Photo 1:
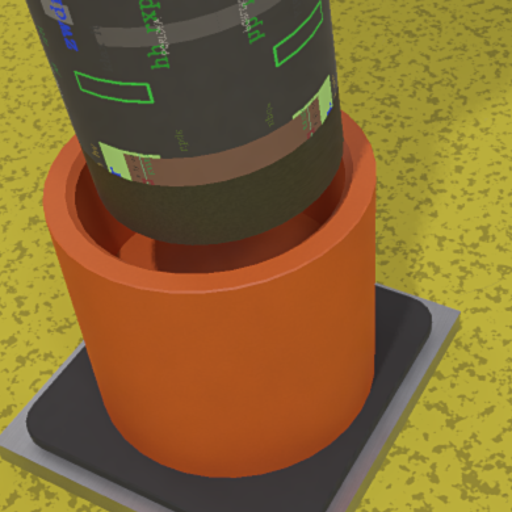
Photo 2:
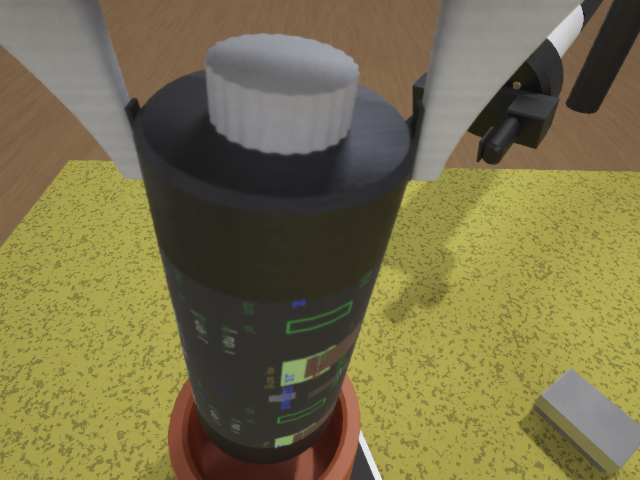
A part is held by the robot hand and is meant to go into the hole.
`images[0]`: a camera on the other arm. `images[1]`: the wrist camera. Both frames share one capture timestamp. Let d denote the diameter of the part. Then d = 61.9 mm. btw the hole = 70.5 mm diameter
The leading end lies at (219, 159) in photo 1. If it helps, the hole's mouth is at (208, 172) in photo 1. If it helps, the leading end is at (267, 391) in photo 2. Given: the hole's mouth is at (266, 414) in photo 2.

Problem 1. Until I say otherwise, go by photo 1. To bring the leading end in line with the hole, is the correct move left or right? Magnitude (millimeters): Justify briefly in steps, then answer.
Leading end at (219, 159), hole at (208, 172)
Gap along the axis ≈ 8.5 mm
Pushed straight in, it lands at (223, 185)
Its miss has a component of 12.6 px right
Scale that way ≈ 3.91 px/mm
Offset = 12.6 / 3.91 = 3.2 mm
=> left, 3.2 mm

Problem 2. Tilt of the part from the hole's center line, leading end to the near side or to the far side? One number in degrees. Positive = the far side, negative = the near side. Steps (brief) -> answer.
If it were straight, the part would be seen about 52° from end-on
It's seen about 50° from end-on
Its upper end leans 52 - 50 = 2° to the near side, so its leading end points to the far side
=> 2

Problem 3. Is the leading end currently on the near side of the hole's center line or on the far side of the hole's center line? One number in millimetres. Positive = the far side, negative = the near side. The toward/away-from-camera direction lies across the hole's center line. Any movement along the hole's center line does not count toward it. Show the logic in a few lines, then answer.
Photo 1: leading end at (219, 159), hole at (208, 172)
Photo 2: leading end at (267, 391), hole at (266, 414)
Let g be the gap along the axis, d the offset away from photo 1's camera, and s the offset to the right in photo 1
s ≈ 3.2 mm
In photo 1 it looks 2.9 mm out along the axis: 0.78 g + 0.62 d = 2.9
In photo 2 it looks 9.3 mm out along the axis: 0.39 g - 0.62 d + 0.68 s = 9.3
Solving: g = 8.6 mm, d = -6.1 mm
=> -6.1

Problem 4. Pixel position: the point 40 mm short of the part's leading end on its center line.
(186, 20)

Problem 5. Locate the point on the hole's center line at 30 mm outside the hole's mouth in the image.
(193, 72)

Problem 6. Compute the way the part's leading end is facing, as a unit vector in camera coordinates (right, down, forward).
[0.14, 0.63, 0.76]

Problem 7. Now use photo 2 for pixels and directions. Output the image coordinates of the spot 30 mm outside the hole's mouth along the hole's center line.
(260, 383)

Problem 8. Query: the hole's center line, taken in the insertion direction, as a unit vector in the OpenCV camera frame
[-0.02, 0.71, 0.70]

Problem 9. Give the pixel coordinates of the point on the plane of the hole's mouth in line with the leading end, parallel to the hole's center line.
(268, 399)

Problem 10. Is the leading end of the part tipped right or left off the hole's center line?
left

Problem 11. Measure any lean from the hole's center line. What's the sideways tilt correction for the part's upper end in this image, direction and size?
Left, 5°
